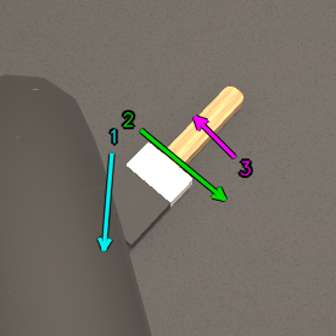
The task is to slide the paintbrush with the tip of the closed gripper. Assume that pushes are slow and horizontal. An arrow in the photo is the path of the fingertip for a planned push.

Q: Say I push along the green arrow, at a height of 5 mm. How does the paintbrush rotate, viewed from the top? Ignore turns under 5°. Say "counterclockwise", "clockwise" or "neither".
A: clockwise
